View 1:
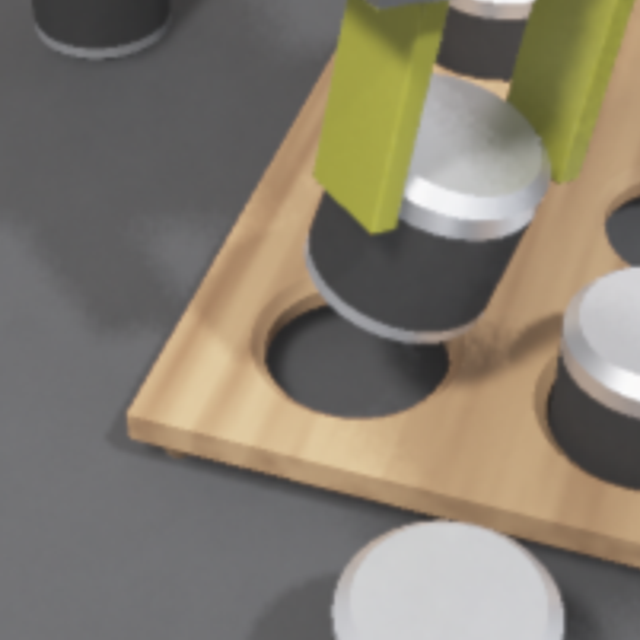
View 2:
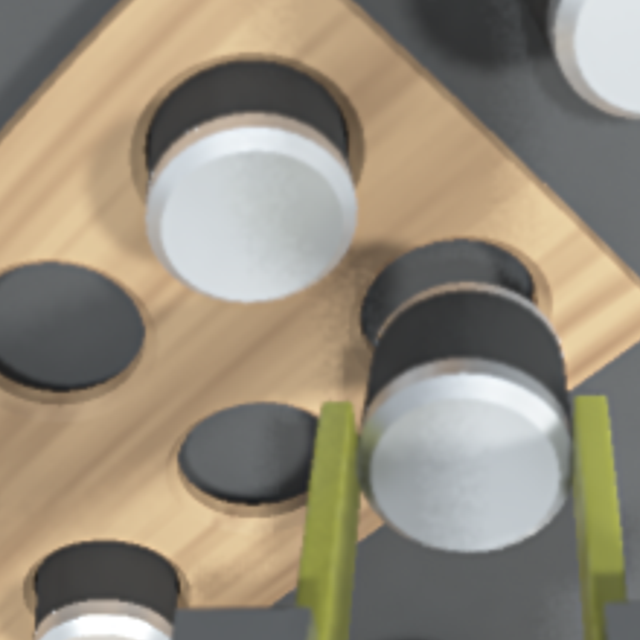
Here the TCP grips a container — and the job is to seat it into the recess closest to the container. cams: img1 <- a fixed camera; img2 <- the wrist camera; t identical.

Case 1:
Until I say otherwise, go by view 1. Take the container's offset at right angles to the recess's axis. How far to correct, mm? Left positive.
5.0 mm
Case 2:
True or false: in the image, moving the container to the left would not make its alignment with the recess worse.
True
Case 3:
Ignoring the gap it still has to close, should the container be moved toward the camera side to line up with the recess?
No
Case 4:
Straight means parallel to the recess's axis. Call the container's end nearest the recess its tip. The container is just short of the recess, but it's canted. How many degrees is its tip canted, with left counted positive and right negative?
+15.6°
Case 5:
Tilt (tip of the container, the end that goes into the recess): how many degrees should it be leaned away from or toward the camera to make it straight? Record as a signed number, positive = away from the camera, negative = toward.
-3.0°
